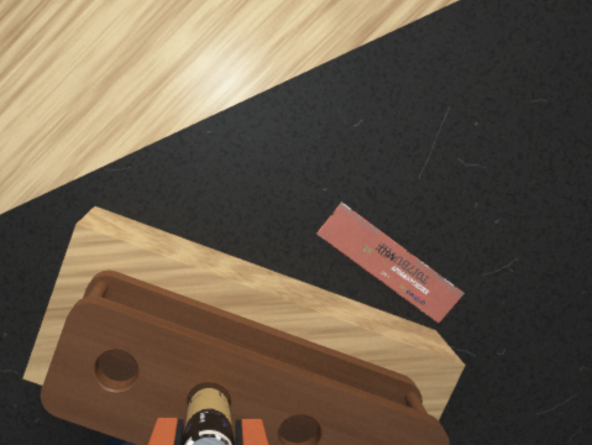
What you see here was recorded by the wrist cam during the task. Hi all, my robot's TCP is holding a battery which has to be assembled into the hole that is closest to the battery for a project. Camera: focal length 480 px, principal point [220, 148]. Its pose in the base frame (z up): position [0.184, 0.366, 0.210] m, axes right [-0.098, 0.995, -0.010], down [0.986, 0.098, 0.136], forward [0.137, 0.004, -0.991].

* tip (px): [208, 410]
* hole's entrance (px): [208, 403]
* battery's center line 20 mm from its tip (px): [208, 428]
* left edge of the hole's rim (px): [187, 402]
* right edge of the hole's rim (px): [230, 404]
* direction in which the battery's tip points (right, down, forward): [-0.02, 0.25, 0.97]
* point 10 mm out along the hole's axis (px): [207, 423]
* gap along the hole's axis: 2.6 mm
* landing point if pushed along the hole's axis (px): [208, 405]
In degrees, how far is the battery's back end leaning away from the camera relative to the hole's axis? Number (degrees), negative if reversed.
-22.6
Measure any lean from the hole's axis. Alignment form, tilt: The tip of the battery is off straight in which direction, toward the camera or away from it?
The tip is off straight by 22.6° away from the camera.
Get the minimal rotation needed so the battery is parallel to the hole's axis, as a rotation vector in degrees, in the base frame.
[0, 23, 0]
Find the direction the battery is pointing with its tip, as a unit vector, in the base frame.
[0.39, 0.01, -0.92]
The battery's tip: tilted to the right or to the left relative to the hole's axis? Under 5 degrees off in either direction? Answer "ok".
ok
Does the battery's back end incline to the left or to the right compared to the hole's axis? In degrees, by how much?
right, 0.7 degrees
